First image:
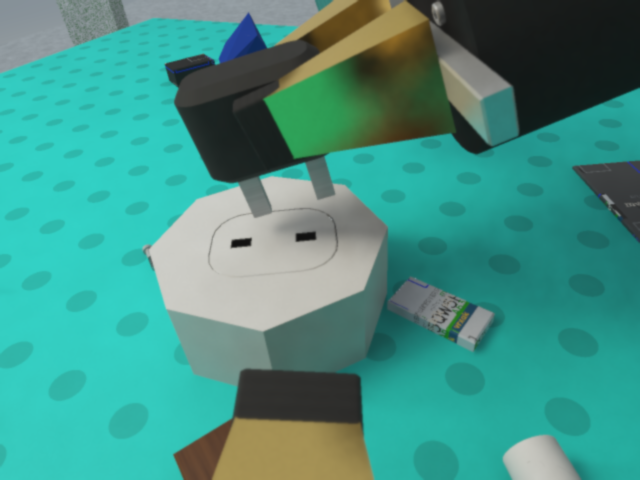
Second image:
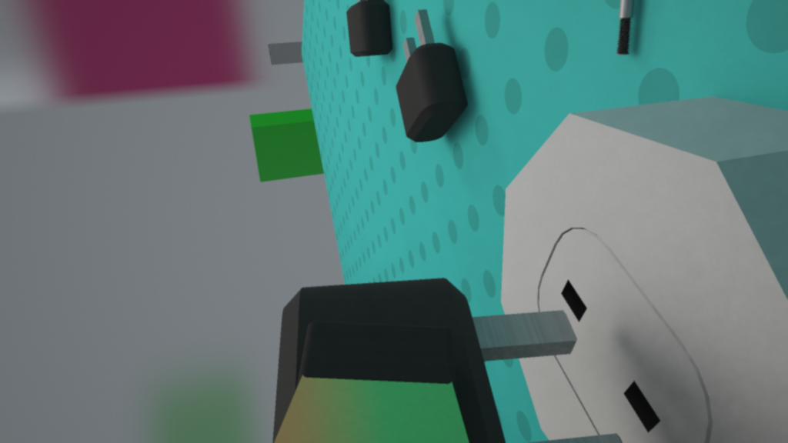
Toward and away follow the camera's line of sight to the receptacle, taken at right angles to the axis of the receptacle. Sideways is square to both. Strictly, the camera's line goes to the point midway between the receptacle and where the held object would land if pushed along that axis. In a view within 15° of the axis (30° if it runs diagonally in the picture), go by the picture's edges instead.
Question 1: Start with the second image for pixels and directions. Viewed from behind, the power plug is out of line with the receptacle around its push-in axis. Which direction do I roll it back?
Clockwise
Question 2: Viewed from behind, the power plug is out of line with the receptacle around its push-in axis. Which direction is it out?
Counterclockwise
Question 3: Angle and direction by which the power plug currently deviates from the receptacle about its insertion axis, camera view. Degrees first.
4° counterclockwise
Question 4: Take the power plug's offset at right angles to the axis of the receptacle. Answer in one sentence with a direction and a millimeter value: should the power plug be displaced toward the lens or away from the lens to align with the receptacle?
It should be displaced 8.4 mm away from the lens.
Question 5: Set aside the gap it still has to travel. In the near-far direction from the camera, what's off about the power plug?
It's too near the camera.
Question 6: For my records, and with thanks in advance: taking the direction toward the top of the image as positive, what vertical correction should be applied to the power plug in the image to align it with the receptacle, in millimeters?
+5.7 mm
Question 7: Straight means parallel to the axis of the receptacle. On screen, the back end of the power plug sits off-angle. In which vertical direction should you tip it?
Down
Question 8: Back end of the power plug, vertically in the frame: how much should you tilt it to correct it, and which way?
9°, down
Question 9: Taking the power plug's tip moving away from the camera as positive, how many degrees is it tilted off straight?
-6°
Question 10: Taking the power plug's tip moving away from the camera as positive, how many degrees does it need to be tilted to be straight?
6°
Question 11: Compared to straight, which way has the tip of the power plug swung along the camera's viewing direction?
Toward the camera
